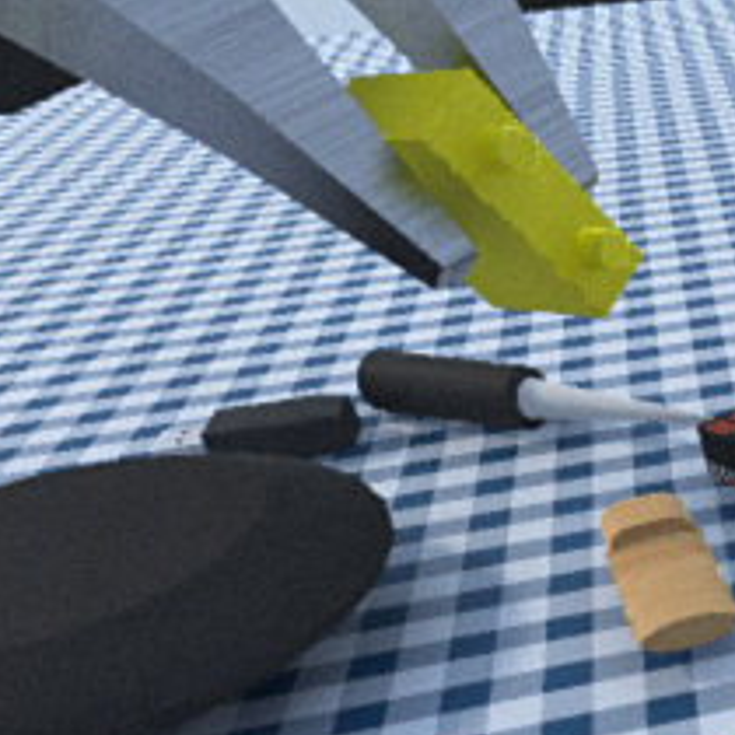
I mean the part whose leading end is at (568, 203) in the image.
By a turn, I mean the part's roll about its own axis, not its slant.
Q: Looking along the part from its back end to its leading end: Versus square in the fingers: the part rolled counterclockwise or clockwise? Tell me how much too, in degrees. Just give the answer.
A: Clockwise, 21.3°
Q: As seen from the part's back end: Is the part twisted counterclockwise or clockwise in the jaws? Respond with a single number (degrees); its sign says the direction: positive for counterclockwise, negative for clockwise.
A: -21.3
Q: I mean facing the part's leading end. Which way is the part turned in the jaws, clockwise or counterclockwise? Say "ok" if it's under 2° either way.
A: Counterclockwise
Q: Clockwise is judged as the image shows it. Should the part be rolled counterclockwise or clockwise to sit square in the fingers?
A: Clockwise
